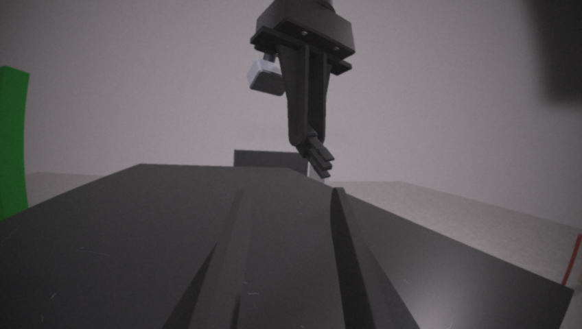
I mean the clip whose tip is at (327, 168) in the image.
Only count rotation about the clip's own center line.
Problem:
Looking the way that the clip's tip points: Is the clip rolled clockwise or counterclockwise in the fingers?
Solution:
Clockwise
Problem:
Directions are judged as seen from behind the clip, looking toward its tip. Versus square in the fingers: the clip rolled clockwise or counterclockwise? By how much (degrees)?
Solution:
Clockwise, 20.2 degrees
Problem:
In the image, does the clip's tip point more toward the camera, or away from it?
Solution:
Toward
